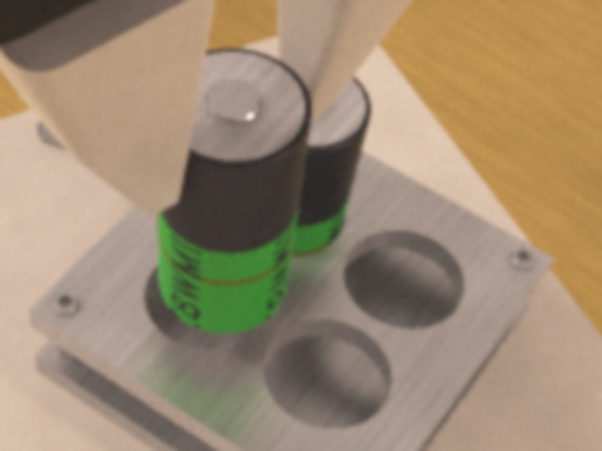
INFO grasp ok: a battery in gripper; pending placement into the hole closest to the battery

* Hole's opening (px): [206, 297]
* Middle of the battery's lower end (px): [223, 280]
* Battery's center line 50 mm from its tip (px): [233, 104]
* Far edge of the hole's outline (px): [212, 248]
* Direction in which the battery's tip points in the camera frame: [-0.01, 0.45, 0.89]
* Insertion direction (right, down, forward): [-0.06, 0.48, 0.87]
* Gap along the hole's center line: 11.2 mm
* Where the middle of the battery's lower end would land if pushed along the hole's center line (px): [219, 312]
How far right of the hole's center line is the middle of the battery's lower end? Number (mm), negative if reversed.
3.0
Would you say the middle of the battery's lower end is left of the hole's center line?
No
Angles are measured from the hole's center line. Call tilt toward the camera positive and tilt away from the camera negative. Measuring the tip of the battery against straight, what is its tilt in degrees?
-2°
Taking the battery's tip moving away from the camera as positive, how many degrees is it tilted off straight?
2°
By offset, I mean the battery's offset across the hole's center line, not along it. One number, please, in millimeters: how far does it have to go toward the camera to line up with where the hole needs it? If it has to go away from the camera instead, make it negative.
-3.5 mm
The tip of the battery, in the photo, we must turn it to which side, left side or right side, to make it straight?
left
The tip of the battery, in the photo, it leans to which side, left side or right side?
right
